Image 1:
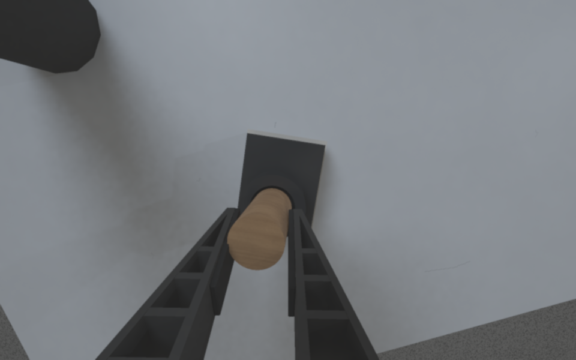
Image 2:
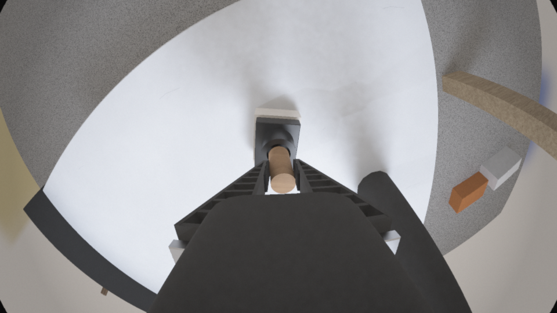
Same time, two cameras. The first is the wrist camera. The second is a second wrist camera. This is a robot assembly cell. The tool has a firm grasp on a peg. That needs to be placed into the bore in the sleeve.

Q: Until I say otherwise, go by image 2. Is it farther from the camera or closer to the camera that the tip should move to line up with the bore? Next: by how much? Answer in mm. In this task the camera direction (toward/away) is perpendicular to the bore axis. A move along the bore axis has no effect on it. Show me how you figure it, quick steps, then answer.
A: Image 2: tip at (278, 155), bore at (278, 154)
Image 1: tip at (272, 207), bore at (272, 208)
Let g be the gap along the axis, d the offset away from image 2's camera, and s the offset to the right in image 2
s ≈ 0.0 mm
In image 2 it looks 0.8 mm out along the axis: 0.51 g + 0.86 d = 0.8
In image 1 it looks -0.4 mm out along the axis: 0.26 g - 0.92 d + 0.27 s = -0.4
Solving: g = 0.6 mm, d = 0.6 mm
Answer: closer, 0.6 mm
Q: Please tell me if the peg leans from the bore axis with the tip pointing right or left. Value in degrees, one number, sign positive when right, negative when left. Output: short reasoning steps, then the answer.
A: Tip at (278, 155)
30 mm back along its center line: (281, 171)
If it were straight, that would be at (279, 172)
The difference has a component of 1.5 px right
At about 1.11 px/mm, that's 1.5 / 1.11 = 1.4 mm
Its back end leans asin(1.4 / 30) = 3° that way, so its tip points left
Answer: -3
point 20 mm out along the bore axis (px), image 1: (268, 219)
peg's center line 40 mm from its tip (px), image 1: (259, 235)
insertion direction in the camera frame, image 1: [0.02, -0.15, 0.99]
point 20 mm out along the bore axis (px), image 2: (279, 165)
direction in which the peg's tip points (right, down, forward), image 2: [-0.08, -0.49, 0.87]
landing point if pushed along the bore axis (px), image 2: (278, 155)
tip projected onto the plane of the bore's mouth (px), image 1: (272, 207)
